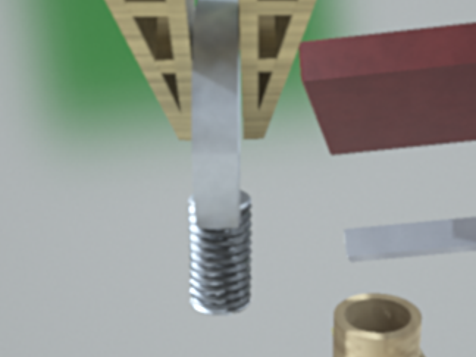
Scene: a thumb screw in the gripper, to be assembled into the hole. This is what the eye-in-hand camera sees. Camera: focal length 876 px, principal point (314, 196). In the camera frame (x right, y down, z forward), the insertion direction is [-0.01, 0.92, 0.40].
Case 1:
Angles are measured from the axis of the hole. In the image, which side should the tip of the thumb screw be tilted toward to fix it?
Right
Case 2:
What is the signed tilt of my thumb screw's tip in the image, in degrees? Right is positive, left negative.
-2°
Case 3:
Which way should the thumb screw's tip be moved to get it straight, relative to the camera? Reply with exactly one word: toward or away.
away
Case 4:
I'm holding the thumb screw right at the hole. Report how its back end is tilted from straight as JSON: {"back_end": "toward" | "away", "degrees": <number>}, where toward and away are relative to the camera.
{"back_end": "away", "degrees": 2}
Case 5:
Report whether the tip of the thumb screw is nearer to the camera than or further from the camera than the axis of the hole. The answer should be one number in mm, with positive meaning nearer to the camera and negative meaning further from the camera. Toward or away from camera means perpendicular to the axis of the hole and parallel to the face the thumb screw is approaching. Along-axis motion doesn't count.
0
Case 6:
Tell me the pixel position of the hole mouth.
(377, 315)
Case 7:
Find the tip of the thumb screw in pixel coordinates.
(221, 302)
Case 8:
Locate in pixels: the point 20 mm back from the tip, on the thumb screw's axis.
(220, 187)
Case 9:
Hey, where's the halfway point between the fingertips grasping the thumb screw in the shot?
(221, 109)
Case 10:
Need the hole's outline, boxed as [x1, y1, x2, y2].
[344, 298, 411, 333]
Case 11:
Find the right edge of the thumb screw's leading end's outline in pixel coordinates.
(250, 302)
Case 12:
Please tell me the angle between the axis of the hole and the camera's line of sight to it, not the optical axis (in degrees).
59
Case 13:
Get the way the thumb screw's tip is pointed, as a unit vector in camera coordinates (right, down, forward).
[-0.03, 0.93, 0.37]
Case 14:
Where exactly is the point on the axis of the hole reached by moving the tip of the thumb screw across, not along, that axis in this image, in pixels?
(378, 303)
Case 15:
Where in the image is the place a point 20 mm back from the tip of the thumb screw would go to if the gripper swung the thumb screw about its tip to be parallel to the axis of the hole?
(216, 189)
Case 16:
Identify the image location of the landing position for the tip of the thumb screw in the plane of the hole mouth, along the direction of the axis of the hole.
(221, 314)
